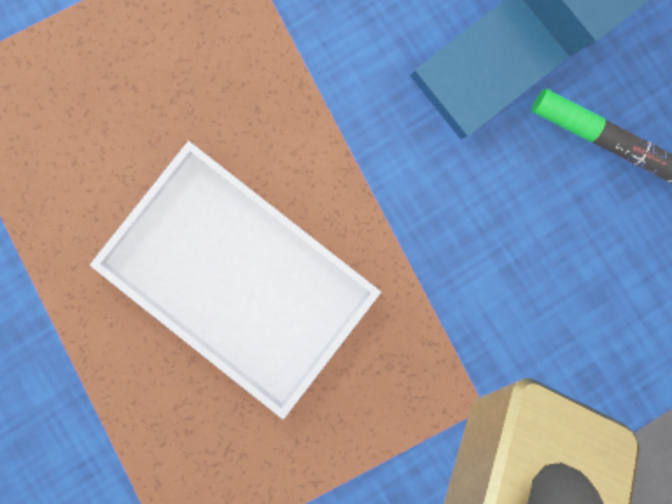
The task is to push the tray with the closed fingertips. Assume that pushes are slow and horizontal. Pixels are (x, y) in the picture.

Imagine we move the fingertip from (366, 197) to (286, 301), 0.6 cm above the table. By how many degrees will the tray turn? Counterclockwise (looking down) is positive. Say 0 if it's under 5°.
-19

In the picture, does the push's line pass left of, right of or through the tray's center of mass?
Right of it

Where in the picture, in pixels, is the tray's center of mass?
(236, 276)

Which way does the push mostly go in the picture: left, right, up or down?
down
